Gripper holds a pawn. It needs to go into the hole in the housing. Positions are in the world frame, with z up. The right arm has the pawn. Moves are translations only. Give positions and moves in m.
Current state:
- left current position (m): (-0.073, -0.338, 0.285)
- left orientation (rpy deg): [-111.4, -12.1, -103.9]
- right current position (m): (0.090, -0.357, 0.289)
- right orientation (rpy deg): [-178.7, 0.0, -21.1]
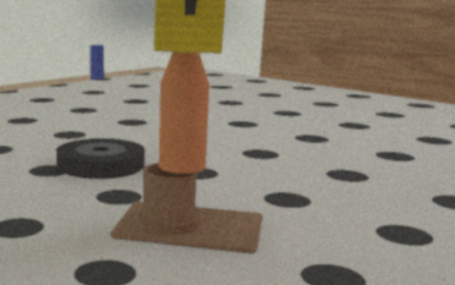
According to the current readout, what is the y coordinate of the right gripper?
-0.357 m

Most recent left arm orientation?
[-111.4, -12.1, -103.9]
